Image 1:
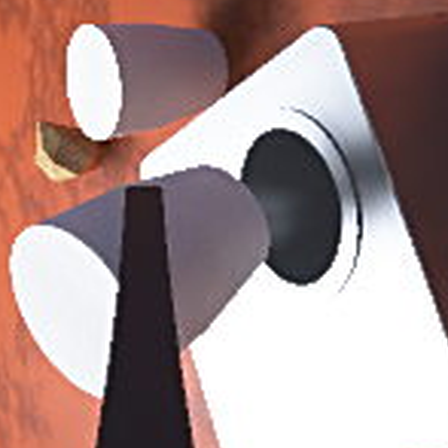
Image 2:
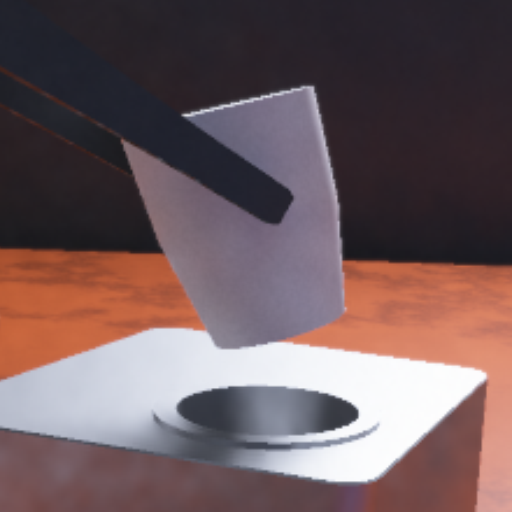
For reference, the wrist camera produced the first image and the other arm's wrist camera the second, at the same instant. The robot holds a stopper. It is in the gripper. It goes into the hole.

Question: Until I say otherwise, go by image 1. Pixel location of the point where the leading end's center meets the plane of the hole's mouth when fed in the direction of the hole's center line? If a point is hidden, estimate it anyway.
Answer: (280, 207)

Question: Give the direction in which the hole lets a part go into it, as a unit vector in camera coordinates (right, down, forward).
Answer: [0.88, -0.16, 0.45]

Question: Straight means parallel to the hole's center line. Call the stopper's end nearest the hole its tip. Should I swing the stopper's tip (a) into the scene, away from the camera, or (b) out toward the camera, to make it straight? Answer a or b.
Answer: b

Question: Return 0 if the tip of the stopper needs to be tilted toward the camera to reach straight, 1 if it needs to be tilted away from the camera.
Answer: 0

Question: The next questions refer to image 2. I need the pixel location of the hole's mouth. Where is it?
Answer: (269, 408)

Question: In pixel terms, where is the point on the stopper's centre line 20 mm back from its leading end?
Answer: (248, 218)

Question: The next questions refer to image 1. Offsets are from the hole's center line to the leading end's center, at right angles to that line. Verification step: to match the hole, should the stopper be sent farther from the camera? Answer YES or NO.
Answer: NO

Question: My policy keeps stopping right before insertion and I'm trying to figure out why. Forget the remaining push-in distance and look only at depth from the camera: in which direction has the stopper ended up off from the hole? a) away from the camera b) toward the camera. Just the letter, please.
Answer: a

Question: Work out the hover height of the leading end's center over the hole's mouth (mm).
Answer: 15

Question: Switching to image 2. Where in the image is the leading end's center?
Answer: (280, 326)

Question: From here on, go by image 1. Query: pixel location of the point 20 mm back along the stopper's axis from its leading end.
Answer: (150, 265)

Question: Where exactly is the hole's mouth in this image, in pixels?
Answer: (287, 207)

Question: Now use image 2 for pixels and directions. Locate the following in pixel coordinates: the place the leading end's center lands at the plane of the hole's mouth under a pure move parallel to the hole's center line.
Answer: (276, 406)

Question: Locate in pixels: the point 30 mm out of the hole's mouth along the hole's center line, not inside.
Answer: (276, 243)

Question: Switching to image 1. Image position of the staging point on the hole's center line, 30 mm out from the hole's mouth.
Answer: (159, 234)

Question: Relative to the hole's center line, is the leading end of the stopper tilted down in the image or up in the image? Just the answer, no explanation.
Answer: Up

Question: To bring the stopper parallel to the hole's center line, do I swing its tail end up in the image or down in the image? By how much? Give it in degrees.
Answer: 15° up

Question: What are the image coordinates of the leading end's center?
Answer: (220, 220)

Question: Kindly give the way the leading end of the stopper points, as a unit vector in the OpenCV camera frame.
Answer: [0.71, -0.38, 0.59]
